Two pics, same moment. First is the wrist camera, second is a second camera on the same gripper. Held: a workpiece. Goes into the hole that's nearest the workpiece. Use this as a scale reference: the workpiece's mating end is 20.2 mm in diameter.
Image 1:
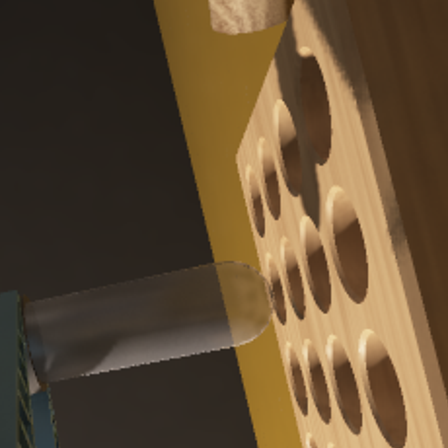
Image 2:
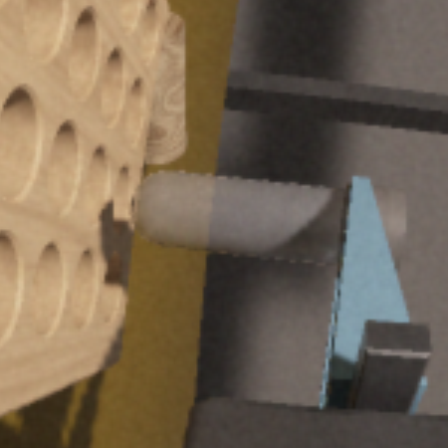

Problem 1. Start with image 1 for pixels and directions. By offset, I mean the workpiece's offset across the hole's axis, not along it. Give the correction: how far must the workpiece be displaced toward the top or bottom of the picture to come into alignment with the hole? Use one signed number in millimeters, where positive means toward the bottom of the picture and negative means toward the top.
-4.9 mm
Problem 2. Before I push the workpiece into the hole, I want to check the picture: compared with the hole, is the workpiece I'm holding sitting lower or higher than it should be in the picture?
lower
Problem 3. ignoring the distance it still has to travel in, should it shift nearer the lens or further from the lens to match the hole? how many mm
further from the lens, 4.9 mm
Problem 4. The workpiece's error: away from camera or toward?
Toward the camera.
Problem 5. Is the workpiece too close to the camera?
Yes.
